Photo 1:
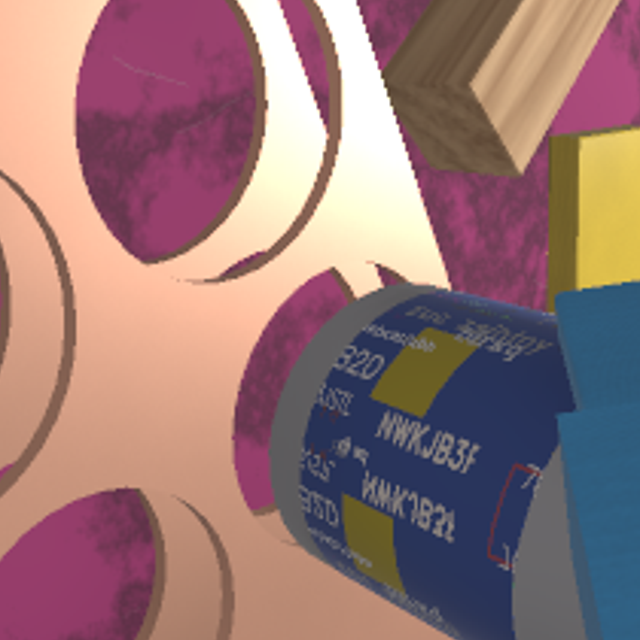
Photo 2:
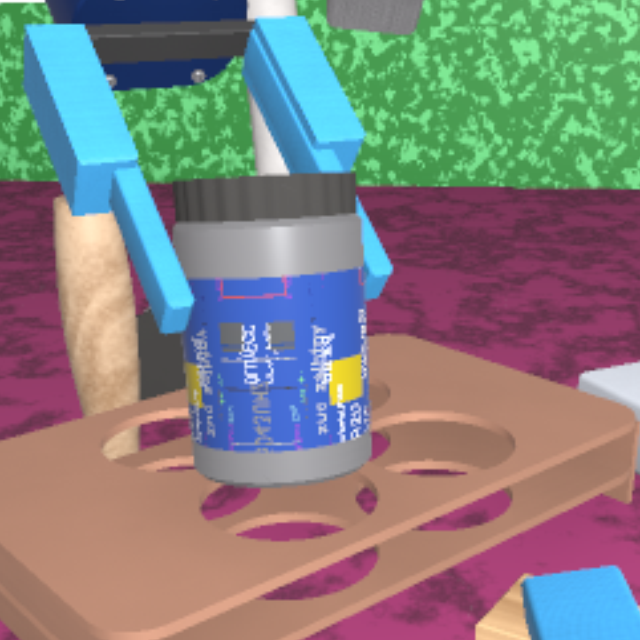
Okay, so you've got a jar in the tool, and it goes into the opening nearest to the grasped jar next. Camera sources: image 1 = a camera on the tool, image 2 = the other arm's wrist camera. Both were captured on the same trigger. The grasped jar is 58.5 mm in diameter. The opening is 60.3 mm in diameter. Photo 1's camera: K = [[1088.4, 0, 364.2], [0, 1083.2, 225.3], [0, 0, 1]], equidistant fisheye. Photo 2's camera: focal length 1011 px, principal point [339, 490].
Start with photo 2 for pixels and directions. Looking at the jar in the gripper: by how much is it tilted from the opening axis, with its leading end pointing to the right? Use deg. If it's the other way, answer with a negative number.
1
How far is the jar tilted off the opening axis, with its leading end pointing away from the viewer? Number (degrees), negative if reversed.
-9
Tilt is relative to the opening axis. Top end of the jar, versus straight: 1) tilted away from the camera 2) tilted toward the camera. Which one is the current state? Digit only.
1
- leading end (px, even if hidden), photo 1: [389, 427]
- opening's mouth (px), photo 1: [345, 407]
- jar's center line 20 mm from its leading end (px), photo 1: [458, 456]
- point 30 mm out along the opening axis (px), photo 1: [463, 443]
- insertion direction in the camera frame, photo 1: [-0.74, -0.11, 0.67]
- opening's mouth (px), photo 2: [288, 497]
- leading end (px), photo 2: [283, 463]
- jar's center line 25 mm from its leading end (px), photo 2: [278, 389]
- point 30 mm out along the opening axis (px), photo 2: [284, 413]
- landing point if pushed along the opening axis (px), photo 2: [285, 496]
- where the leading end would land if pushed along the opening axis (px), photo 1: [343, 413]
